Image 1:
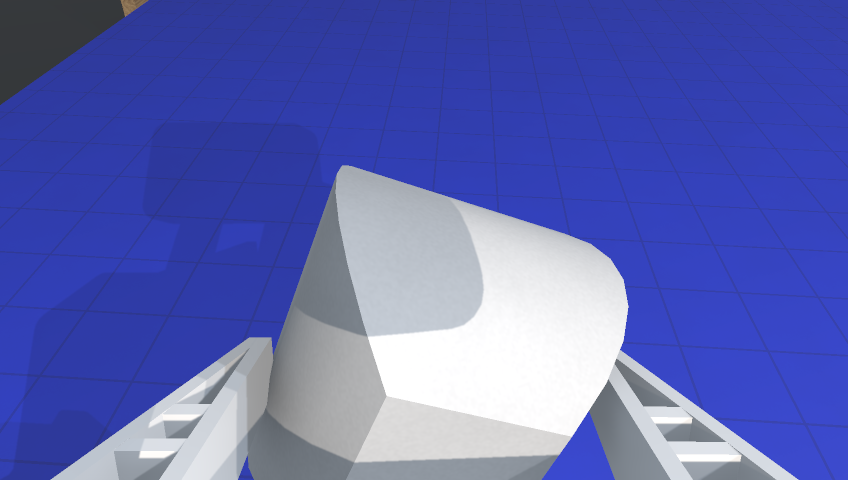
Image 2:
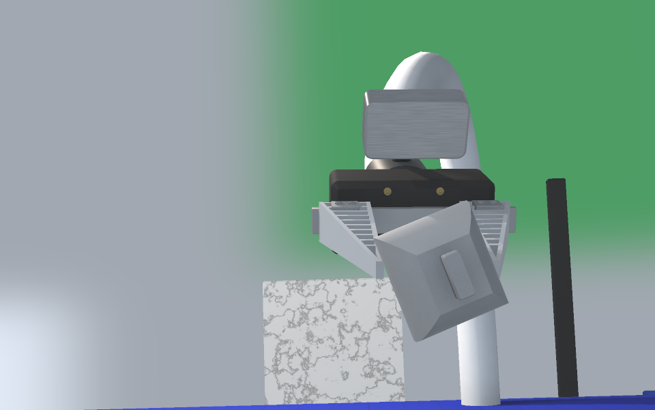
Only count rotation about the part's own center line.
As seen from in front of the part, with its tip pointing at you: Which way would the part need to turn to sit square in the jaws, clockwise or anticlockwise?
clockwise
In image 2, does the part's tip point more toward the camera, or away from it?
toward
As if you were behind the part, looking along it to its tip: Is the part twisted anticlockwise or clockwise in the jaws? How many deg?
22° clockwise
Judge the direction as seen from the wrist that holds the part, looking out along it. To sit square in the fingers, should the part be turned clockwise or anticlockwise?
anticlockwise
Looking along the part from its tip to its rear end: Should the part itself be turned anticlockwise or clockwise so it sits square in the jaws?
clockwise
